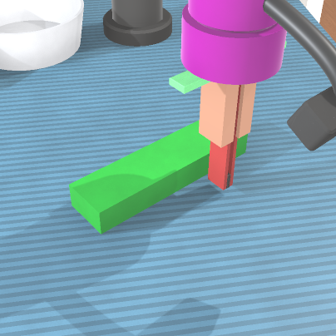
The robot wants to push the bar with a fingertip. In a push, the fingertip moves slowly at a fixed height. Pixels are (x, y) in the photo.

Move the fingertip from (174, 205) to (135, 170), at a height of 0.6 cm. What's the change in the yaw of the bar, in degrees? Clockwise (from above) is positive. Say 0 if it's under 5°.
30
